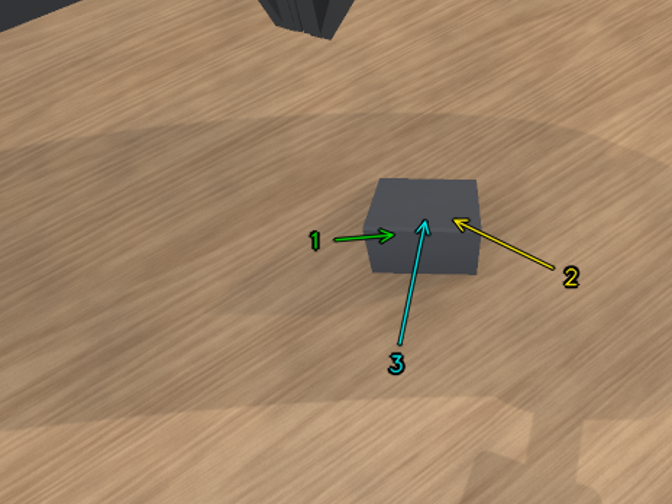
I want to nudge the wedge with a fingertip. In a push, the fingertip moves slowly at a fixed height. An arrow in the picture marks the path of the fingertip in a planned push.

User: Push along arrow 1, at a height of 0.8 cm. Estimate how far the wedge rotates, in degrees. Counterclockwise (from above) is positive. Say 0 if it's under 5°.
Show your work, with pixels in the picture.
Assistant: The push goes from (335, 239) to (392, 235).
In the picture, it goes mostly right.
The center of mass is at (425, 225). Projected to the push's height, it's at (425, 231).
The push's line passes through the center of mass.
Pushing right, through the center of mass, slides it with almost no turn.
Answer: 0
